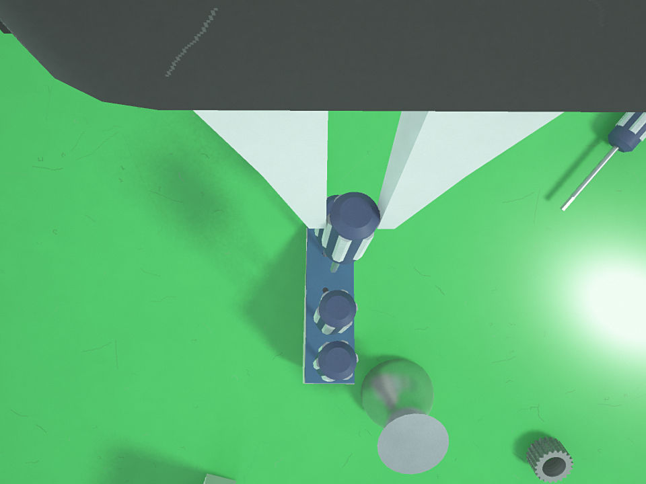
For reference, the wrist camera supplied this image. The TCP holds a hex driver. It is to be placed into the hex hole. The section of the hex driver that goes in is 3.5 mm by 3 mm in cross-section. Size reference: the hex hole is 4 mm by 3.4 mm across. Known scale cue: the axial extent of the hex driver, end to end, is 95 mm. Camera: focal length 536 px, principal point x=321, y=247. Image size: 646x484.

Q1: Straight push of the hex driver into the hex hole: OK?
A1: Yes. It's lined up and straight, so push it straight in.

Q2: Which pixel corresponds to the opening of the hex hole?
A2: x=325, y=289

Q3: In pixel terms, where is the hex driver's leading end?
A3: x=333, y=269

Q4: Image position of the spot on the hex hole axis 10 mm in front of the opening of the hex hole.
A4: x=326, y=287

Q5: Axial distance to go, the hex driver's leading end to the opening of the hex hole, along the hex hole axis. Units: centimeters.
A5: Can't tell exactly from nearly end-on: about 3.20 to 6.60 cm. A look from the side would settle it.

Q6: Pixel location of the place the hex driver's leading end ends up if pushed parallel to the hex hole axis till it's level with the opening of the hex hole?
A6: x=325, y=289

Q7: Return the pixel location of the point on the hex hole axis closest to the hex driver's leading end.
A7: x=333, y=270
